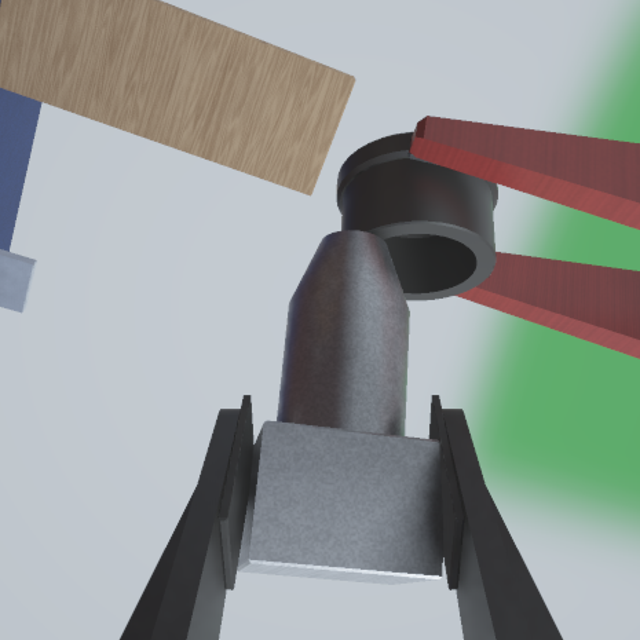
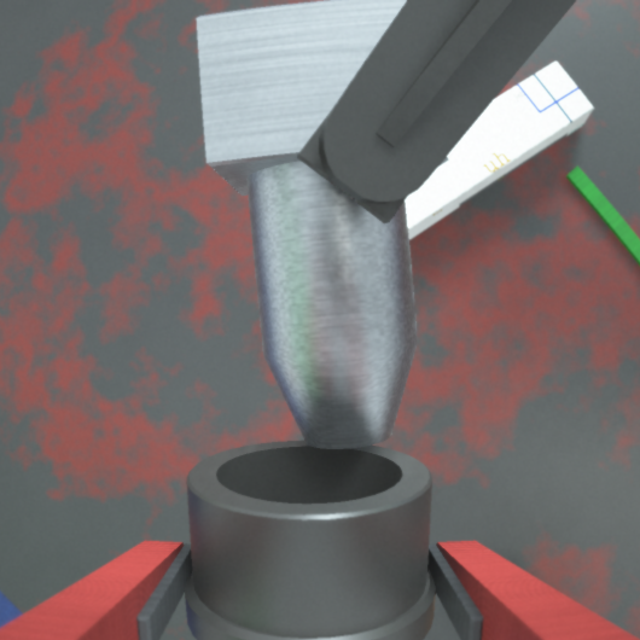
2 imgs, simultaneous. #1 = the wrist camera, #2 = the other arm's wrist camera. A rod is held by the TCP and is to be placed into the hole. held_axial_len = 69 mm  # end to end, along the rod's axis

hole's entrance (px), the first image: [417, 265]
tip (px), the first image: [353, 246]
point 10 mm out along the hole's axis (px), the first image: [417, 304]
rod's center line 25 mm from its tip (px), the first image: [346, 353]
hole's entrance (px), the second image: [309, 471]
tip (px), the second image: [348, 437]
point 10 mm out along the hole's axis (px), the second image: [309, 404]
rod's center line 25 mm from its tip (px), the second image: [335, 291]
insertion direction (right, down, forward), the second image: [0.00, 0.99, 0.13]
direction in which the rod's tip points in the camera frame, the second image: [0.09, 0.99, 0.11]
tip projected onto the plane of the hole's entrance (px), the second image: [348, 442]
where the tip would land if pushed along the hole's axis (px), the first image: [353, 242]
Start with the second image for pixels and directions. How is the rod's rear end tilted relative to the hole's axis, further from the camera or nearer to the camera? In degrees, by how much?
1° further
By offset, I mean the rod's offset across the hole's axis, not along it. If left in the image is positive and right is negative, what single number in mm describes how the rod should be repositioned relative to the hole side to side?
+6.2 mm
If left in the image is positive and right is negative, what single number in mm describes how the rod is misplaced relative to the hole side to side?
-6.2 mm
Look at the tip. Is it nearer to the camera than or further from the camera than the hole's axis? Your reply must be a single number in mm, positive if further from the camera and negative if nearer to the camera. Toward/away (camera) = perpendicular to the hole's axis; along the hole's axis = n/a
16.3
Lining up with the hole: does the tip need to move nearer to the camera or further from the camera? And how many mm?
16.3 mm nearer
